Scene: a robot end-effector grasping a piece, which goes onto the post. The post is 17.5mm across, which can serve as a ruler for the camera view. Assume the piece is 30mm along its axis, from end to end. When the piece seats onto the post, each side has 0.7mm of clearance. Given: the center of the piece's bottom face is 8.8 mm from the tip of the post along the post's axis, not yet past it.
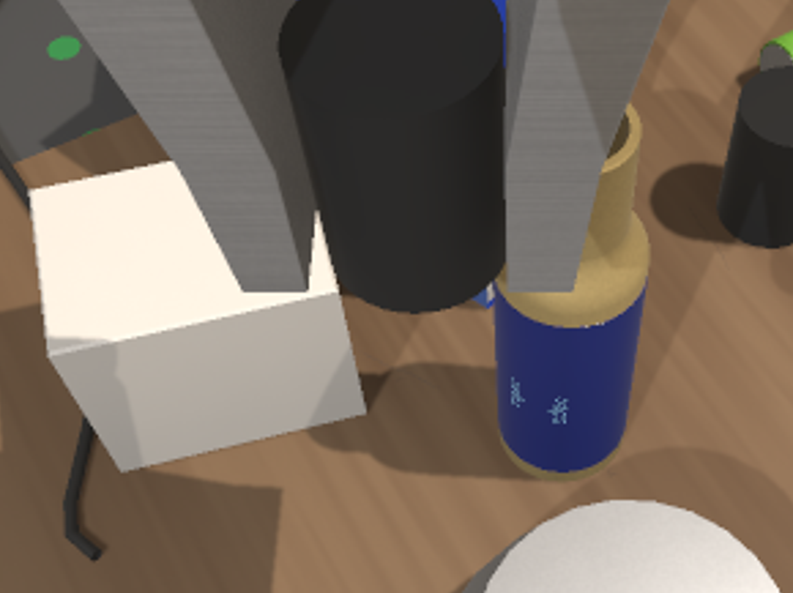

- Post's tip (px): [577, 126]
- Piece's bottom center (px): [419, 240]
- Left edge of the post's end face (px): [513, 127]
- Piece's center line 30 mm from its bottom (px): [391, 38]
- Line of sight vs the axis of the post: 45°
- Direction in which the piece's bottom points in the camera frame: [0.01, 0.47, 0.88]
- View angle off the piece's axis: 40°
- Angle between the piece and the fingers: 1°
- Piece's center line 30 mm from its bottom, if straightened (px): [395, 39]
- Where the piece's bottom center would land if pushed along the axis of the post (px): [425, 286]
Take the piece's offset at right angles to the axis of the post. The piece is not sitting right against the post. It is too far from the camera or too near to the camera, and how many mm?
Too near to the camera, by 26.7 mm.
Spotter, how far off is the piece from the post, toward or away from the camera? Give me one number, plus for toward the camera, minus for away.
+26.7 mm
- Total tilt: 1°
